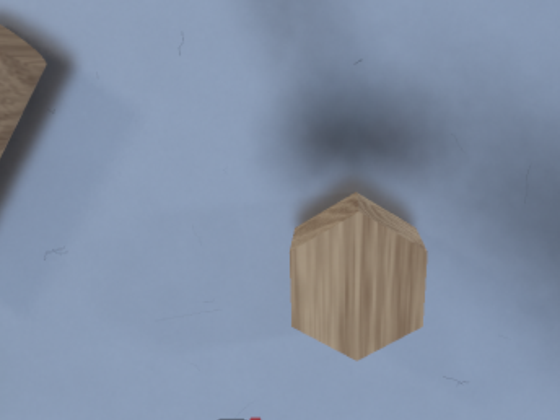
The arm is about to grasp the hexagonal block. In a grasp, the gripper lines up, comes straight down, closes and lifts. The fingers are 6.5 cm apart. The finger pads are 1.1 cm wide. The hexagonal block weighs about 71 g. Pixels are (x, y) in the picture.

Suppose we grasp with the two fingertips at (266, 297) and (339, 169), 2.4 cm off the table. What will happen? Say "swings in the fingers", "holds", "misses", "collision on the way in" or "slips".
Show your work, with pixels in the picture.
Way in: clear.
The fingers overlap it by 1.8 cm from their tips.
They meet a corner or a slope.
That's too steep for friction to hold.
Answer: slips
